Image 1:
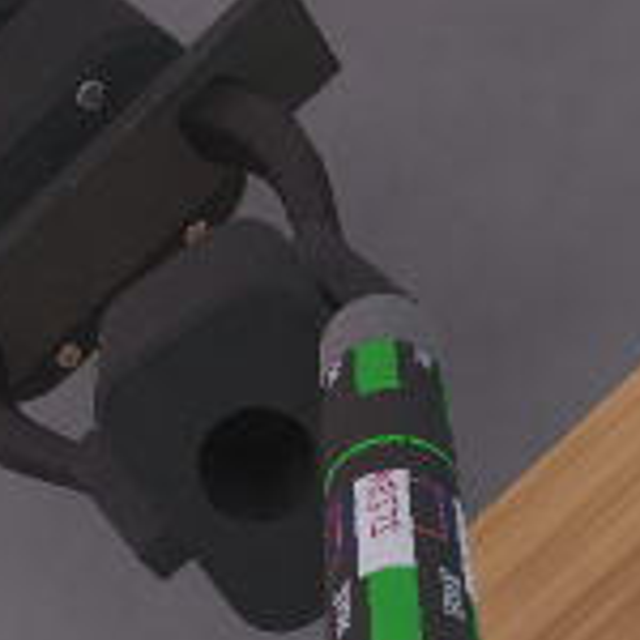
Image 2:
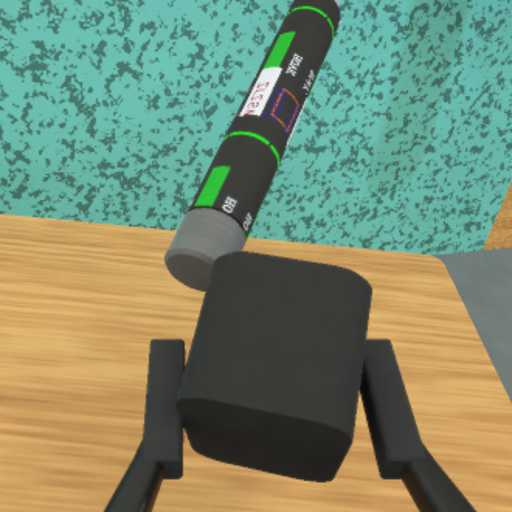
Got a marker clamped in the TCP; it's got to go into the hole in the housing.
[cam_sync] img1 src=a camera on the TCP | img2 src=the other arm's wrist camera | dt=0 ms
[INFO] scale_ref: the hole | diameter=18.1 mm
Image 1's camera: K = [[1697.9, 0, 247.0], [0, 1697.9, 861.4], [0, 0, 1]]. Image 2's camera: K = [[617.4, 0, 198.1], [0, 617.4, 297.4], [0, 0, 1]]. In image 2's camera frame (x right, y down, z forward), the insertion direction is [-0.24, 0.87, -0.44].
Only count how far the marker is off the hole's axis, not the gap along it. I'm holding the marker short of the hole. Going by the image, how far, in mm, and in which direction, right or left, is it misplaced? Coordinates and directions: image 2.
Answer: 25 mm, left
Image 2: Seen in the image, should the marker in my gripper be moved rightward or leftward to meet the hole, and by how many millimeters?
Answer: Rightward, 25 mm
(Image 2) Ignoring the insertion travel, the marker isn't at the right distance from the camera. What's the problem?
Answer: It's too close to the camera.
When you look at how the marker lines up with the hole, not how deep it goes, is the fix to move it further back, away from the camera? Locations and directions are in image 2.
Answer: Yes
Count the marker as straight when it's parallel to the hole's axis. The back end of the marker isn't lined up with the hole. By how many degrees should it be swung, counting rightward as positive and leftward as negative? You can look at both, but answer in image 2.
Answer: -7.8°
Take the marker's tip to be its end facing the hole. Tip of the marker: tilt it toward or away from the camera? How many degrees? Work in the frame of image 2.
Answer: Away, 3.2°
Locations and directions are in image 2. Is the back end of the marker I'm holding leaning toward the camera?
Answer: No.
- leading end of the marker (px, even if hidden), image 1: [380, 348]
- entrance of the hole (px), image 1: [257, 466]
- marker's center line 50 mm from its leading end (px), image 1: [395, 539]
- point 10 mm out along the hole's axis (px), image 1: [261, 493]
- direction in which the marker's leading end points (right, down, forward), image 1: [0.02, -0.68, 0.73]
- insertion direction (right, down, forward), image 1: [-0.05, -0.58, 0.81]
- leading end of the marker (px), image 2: [194, 273]
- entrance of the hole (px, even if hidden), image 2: [292, 308]
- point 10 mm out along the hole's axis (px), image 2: [298, 273]
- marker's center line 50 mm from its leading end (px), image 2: [259, 134]
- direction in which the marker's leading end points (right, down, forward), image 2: [-0.36, 0.80, -0.47]
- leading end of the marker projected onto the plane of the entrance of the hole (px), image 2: [192, 280]
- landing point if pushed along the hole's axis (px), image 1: [378, 343]
